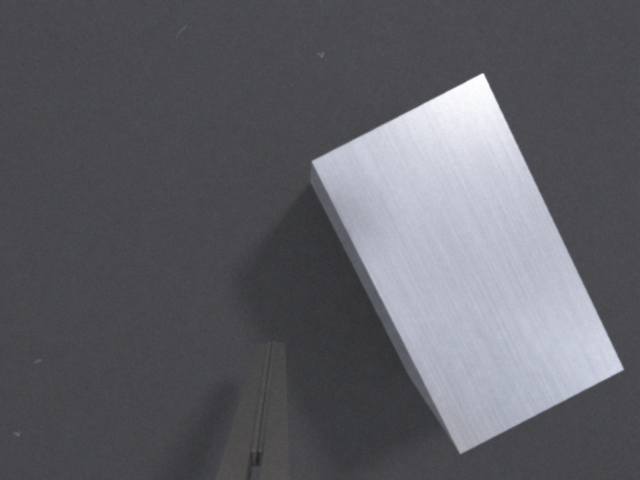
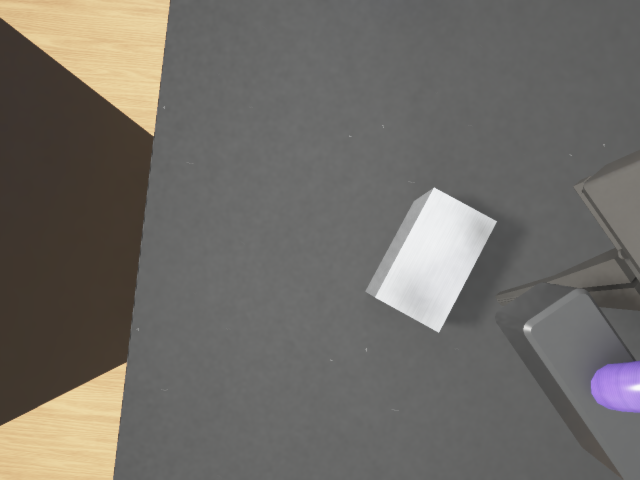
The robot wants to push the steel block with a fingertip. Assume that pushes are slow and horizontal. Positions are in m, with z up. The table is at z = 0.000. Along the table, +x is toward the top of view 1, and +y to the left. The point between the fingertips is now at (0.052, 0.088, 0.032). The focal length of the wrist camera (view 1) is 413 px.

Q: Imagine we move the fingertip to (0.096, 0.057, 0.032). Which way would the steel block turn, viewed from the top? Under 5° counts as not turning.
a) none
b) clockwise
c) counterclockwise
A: b
